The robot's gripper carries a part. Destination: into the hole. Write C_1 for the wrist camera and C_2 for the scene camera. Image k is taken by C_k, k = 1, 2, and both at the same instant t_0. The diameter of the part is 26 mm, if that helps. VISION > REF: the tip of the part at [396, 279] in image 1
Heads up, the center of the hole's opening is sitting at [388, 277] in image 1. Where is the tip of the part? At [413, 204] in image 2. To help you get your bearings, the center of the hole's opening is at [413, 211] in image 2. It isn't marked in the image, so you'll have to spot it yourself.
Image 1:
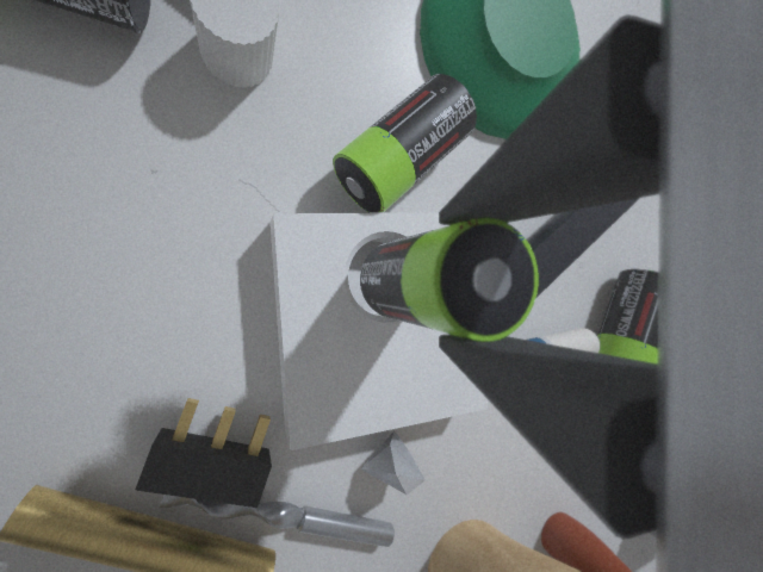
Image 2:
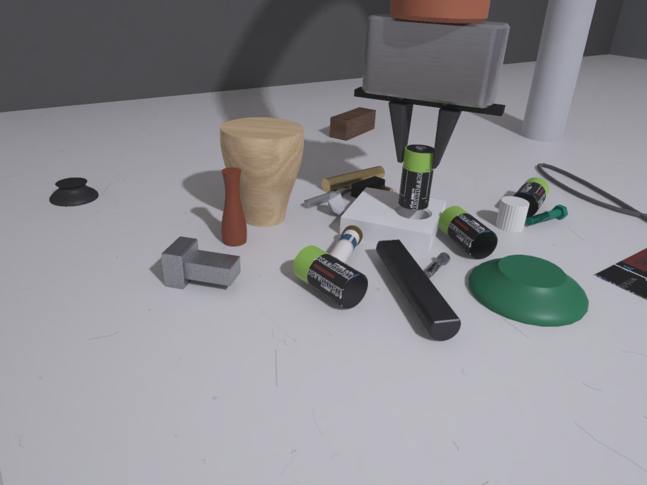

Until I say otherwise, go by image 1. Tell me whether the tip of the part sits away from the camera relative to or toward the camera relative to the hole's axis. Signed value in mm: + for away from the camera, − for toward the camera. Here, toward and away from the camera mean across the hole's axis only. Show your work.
Image 1: leading end at [396, 279], hole at [388, 277]
Image 2: leading end at [413, 204], hole at [413, 211]
Let g be the gap along the axis, d the offset away from image 1's camera, and s the offset downward in image 1
s ≈ 1.0 mm
In image 1 it looks 2.6 mm out along the axis: 0.37 g + 0.93 d - 0.01 s = 2.6
In image 2 it looks 6.4 mm out along the axis: 0.92 g - 0.39 d + 0.08 s = 6.4
Solving: g = 6.9 mm, d = 0.1 mm
=> +0.1

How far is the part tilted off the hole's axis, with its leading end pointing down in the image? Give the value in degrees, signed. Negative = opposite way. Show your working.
Leading end at [396, 279]
50 mm back along its center line: [489, 279]
If it were straight, that would be at [489, 279]
The difference has a component of 0.1 px down in the image
At about 4.81 px/mm, that's 0.1 / 4.81 = 0.0 mm
Its rear end leans asin(0.0 / 50) = 0° that way
=> 0
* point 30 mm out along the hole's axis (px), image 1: [428, 276]
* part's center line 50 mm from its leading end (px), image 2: [420, 148]
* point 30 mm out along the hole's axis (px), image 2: [417, 179]
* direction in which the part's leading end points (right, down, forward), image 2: [-0.04, 0.89, 0.46]
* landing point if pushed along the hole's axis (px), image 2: [412, 211]
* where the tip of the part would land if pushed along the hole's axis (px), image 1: [388, 279]

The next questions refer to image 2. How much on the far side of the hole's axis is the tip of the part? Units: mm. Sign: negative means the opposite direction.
+0.1

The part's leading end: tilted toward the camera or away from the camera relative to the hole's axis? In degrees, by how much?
0 deg
